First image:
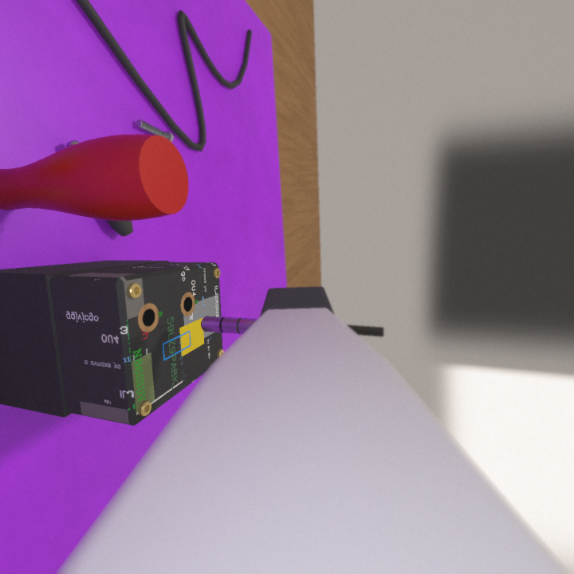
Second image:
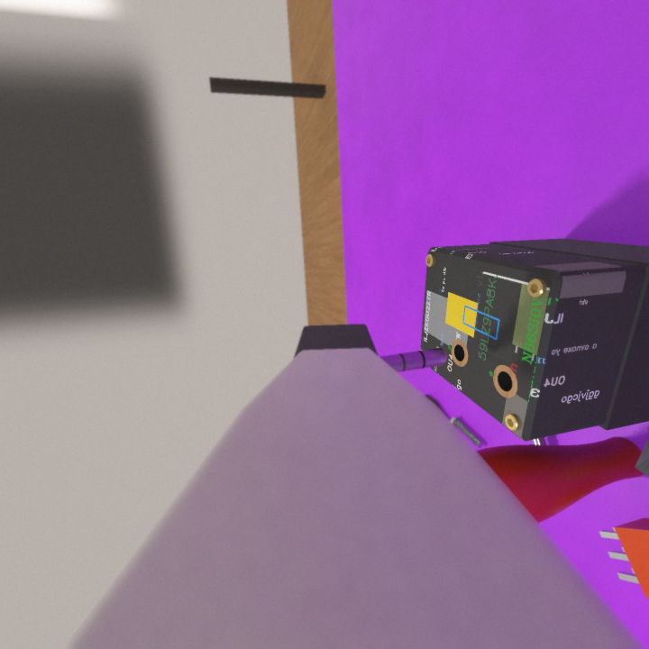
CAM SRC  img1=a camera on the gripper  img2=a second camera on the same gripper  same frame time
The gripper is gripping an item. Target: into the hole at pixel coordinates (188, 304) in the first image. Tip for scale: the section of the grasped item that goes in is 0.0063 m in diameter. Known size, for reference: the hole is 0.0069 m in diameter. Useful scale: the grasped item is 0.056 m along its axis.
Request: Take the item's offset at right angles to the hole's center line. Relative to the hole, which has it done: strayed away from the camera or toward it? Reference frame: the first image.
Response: toward
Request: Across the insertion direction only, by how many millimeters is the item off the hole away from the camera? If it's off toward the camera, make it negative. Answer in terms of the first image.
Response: -9.3 mm
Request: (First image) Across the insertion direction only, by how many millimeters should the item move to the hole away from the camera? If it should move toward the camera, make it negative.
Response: +9.3 mm
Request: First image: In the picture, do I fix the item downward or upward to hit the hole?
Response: Fix it upward in the picture.
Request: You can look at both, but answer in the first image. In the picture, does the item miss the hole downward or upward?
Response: It misses downward in the picture.
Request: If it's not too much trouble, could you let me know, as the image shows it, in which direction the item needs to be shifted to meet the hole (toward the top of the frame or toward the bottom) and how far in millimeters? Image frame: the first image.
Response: Toward the top of the frame, 8.0 mm
